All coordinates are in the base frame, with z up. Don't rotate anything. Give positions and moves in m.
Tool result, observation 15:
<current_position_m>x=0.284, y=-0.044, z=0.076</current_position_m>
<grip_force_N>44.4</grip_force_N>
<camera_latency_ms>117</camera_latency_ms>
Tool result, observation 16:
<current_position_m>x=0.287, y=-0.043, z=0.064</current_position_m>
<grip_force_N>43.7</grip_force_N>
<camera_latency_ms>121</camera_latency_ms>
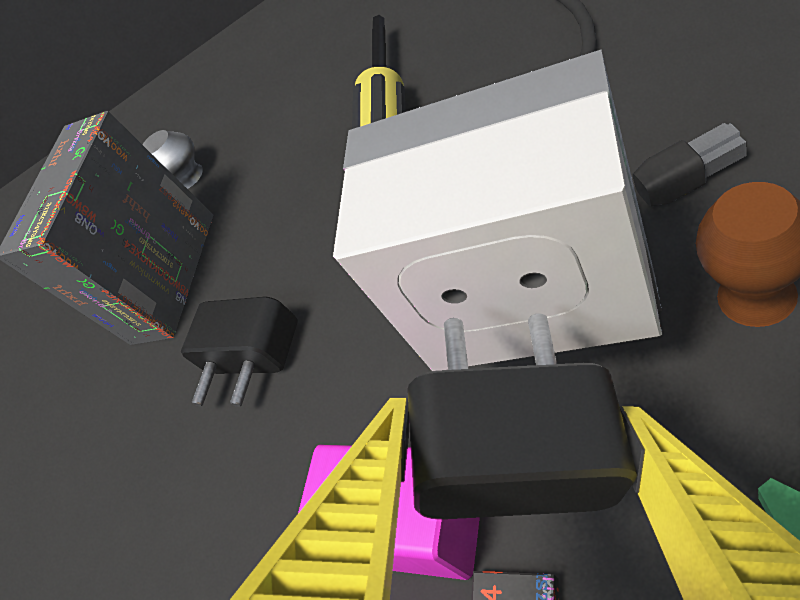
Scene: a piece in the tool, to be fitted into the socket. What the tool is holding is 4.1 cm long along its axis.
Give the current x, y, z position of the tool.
x=0.287, y=-0.043, z=0.064
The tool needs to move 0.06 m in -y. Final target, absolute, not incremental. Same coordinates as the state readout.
x=0.287, y=-0.103, z=0.064
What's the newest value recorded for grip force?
43.7 N
